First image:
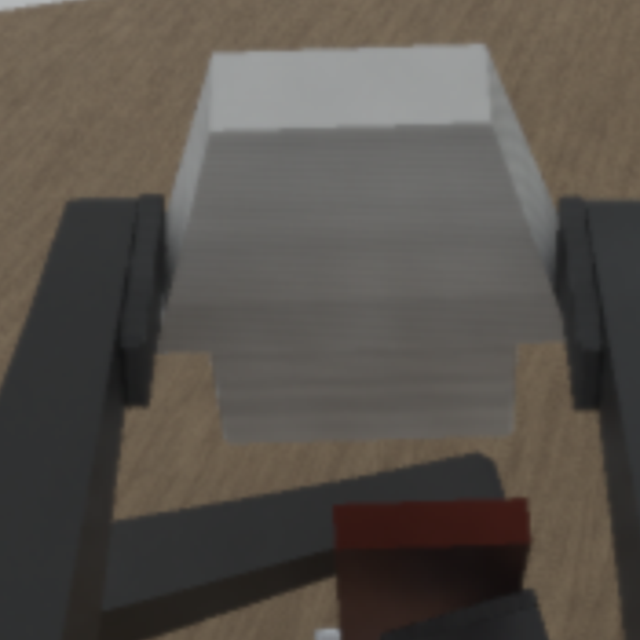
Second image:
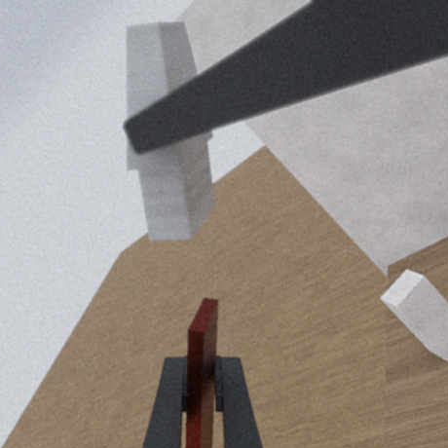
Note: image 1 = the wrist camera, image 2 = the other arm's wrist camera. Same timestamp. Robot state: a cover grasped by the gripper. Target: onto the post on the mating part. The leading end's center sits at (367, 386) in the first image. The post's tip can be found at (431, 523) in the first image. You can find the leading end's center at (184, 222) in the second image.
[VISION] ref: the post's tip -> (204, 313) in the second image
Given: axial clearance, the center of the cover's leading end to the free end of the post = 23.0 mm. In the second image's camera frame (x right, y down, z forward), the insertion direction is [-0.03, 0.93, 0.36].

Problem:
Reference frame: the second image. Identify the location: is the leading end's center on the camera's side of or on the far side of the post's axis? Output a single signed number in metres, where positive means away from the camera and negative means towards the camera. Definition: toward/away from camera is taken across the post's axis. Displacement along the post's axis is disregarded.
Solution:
-0.0041
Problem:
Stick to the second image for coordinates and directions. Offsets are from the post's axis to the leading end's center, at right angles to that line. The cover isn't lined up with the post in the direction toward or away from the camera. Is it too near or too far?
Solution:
Too near
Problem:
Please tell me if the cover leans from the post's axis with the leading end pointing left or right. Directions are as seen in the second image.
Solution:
Right
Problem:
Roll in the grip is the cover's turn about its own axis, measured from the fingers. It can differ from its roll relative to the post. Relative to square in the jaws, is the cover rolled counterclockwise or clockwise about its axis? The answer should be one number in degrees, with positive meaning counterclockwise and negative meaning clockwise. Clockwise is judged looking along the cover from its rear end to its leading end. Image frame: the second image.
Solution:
1
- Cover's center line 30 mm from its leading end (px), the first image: (353, 160)
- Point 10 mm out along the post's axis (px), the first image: (434, 486)
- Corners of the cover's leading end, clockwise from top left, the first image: (226, 337), (505, 329), (514, 437), (223, 446)
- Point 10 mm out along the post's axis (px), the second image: (205, 273)
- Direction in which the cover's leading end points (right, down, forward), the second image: [0.12, 0.93, 0.34]
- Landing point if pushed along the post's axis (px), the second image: (182, 322)
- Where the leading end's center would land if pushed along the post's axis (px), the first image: (367, 480)
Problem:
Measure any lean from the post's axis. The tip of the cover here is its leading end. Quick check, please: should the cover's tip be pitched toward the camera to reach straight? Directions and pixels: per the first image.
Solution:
No
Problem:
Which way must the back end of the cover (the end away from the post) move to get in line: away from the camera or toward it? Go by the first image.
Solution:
Toward it
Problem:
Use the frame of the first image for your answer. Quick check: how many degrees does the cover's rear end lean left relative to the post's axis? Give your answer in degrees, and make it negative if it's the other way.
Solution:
2
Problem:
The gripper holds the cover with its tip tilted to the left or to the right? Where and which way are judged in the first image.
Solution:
The tip is tilted to the right.
